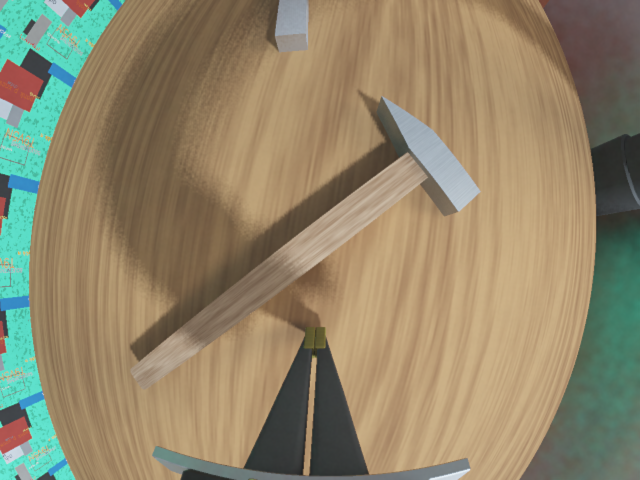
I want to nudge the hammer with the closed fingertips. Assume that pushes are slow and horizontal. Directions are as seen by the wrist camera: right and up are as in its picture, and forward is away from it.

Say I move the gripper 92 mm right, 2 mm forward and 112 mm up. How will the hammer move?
It slides, and turns counterclockwise by about 25° (seen from above).
